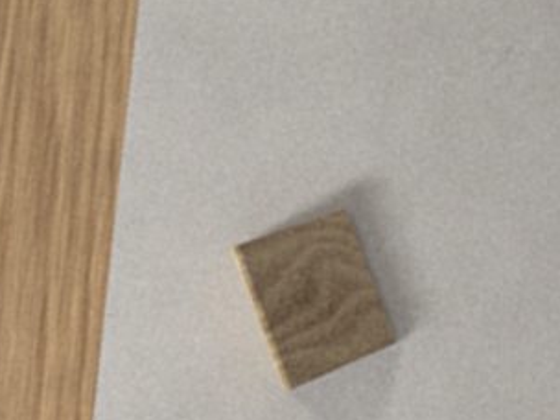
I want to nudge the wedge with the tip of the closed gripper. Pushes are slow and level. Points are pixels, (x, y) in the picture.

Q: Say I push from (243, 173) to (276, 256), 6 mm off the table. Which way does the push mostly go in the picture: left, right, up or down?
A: down

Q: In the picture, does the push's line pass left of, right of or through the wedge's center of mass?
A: Through it

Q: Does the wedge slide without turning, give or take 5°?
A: Yes.
